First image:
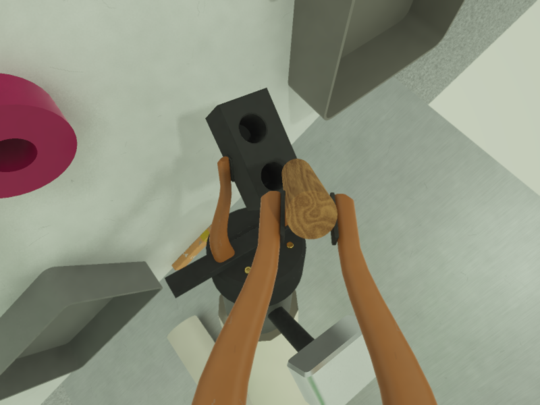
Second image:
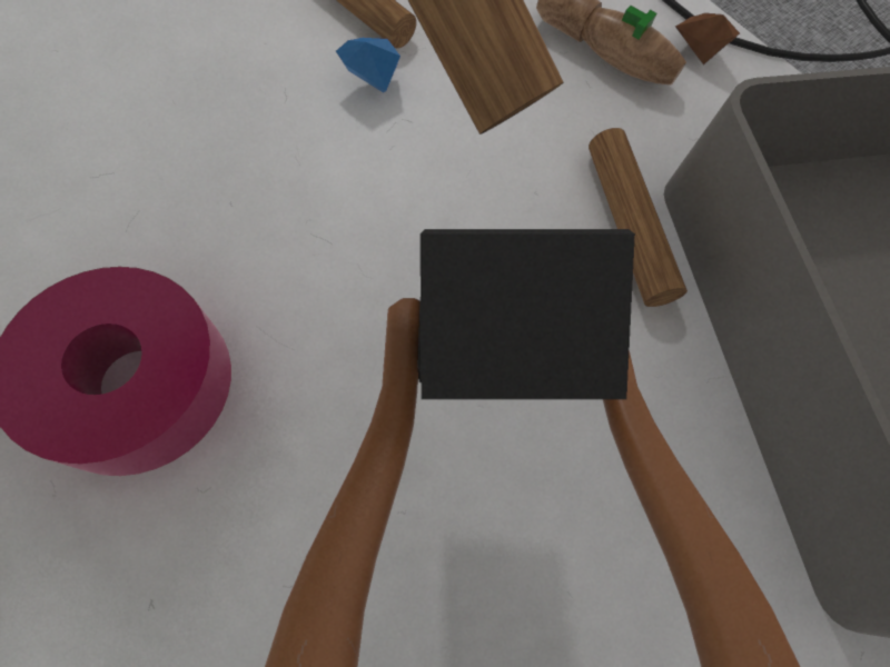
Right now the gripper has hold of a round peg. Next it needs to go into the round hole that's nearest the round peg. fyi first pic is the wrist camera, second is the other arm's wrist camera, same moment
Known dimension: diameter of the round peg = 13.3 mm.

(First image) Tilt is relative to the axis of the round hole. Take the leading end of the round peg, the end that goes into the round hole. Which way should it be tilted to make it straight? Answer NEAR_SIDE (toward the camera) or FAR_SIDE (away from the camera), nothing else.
NEAR_SIDE

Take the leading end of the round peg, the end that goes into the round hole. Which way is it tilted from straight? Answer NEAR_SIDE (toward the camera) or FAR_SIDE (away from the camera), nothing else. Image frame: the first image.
FAR_SIDE

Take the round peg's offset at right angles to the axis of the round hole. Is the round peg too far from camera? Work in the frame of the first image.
Yes

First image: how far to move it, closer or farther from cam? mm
closer, 2.5 mm

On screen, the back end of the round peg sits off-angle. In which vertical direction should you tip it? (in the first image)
Up

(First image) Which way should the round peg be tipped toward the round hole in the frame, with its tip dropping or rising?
dropping

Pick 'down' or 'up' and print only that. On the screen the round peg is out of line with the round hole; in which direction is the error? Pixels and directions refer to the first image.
down

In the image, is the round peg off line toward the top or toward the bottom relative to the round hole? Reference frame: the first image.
Toward the bottom

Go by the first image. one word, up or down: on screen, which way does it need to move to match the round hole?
up
